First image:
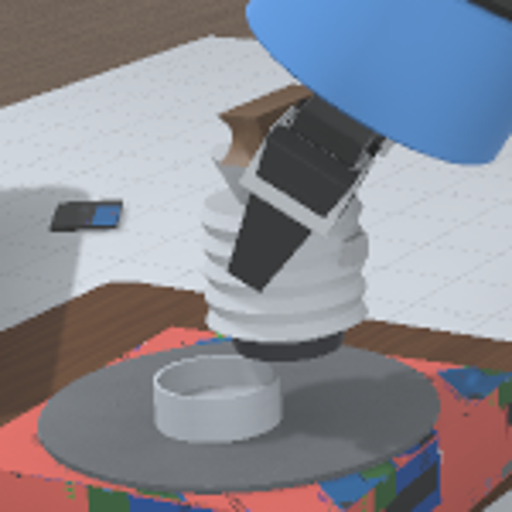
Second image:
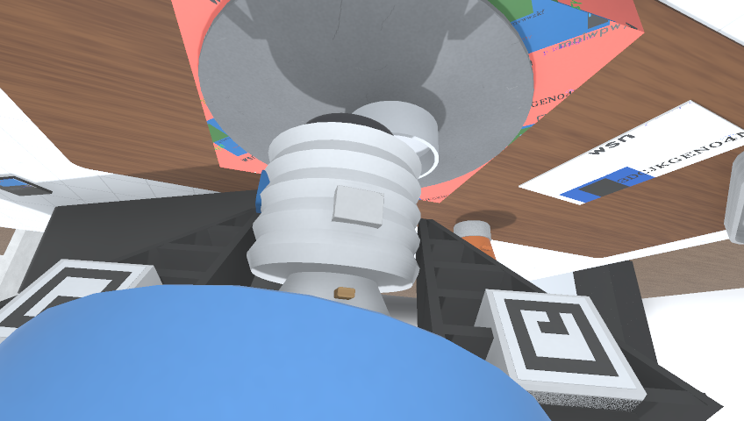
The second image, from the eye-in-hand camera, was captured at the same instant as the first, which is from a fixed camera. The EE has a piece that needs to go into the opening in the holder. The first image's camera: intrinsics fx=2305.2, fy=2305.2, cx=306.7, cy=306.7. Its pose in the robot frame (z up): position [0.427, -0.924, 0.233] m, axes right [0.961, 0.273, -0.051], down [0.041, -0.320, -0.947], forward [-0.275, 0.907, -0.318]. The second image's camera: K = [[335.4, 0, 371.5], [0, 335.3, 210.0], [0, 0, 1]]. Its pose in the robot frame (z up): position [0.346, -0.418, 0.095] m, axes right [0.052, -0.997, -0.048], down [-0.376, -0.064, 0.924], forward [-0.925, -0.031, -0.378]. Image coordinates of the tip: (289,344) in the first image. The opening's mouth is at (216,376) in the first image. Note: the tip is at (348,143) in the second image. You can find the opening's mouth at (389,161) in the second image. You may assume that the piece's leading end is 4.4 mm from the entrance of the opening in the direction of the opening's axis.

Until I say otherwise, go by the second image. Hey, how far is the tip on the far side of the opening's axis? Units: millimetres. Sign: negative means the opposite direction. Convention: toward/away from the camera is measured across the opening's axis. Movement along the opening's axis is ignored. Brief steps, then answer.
The second image: tip at (348,143), opening at (389,161)
The first image: tip at (289,344), opening at (216,376)
Let g be the gap along the axis, d the offset away from the second image's camera, and s the offset to the right in the second image
s ≈ -12.5 mm
In the second image it looks -4.5 mm out along the axis: 0.86 g + 0.51 d + 0.03 s = -4.5
In the first image it looks 18.5 mm across the axis (right is positive): -0.95 d - 0.31 s = 18.5
Solving: g = 4.3 mm, d = -15.4 mm
=> -15.4
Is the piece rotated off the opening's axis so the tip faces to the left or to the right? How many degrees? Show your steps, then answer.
Tip at (348,143)
30 mm back along its center line: (336,250)
If it were straight, that would be at (339,249)
The difference has a component of 2.6 px to the left
At about 4.16 px/mm, that's 2.6 / 4.16 = 0.6 mm
Its rear end leans asin(0.6 / 30) = 1° that way, so its tip points to the right
=> 1° right
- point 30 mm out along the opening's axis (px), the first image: (208,259)
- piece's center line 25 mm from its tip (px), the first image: (282,247)
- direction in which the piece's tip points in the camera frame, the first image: [0.06, 0.95, 0.30]
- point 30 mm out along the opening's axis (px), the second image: (387,251)
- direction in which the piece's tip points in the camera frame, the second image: [0.07, -0.93, 0.37]
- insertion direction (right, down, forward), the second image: [0.05, -0.92, 0.38]
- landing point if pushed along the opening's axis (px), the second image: (349,130)
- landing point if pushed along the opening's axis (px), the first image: (290,361)
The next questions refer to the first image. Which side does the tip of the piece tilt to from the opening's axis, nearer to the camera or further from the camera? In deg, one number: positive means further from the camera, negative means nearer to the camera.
-1
